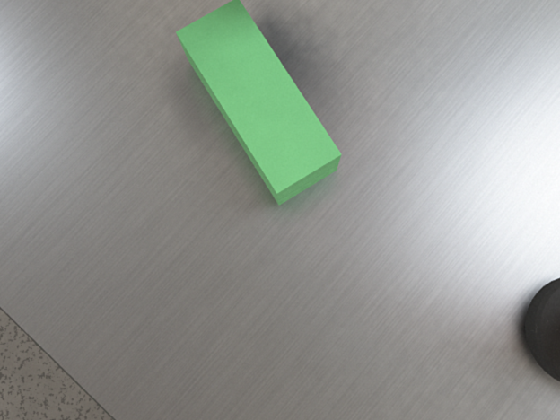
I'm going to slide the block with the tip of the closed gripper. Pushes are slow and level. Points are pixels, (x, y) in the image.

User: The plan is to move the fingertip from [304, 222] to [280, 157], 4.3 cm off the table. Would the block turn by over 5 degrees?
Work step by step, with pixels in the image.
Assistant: In the image, it goes mostly up.
The center of mass is at [258, 103]. Projected to the push's height, it's at [257, 95].
The push's line passes through the center of mass.
Pushing up, through the center of mass, slides it with almost no turn.
Answer: No
